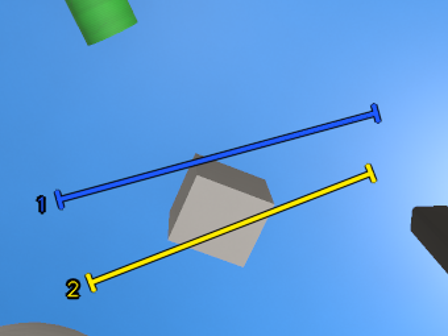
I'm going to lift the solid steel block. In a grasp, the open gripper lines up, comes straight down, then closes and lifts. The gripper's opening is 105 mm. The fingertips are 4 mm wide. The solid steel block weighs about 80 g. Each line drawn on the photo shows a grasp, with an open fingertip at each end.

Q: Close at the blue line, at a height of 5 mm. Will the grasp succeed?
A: No.
